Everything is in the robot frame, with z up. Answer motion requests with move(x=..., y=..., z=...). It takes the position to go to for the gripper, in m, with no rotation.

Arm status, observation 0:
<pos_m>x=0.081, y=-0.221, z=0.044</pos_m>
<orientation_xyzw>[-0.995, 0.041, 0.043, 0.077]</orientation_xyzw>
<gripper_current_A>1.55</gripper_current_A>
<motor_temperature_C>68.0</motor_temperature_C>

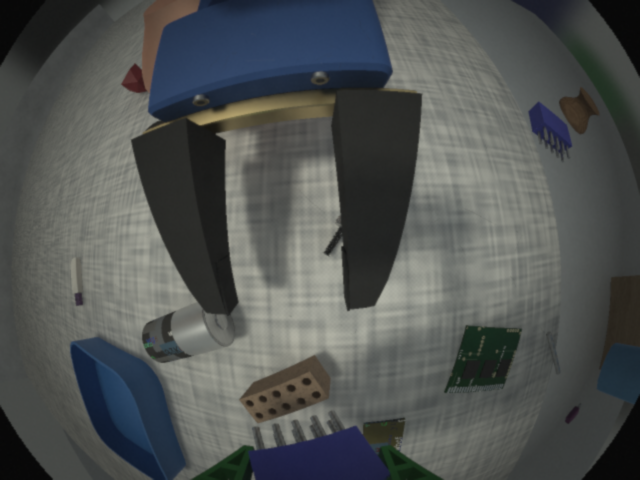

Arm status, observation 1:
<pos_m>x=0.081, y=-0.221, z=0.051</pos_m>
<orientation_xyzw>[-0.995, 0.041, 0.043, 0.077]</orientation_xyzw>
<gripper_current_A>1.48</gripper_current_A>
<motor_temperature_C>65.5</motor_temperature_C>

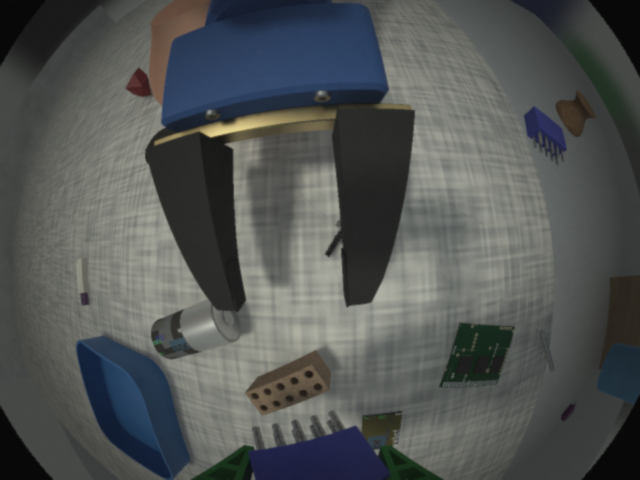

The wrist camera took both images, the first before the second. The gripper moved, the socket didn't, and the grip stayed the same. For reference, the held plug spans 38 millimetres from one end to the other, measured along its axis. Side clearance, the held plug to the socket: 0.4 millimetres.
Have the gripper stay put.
move(x=0.081, y=-0.221, z=0.051)

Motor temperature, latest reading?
65.5 C

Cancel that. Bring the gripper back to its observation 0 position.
move(x=0.081, y=-0.221, z=0.044)
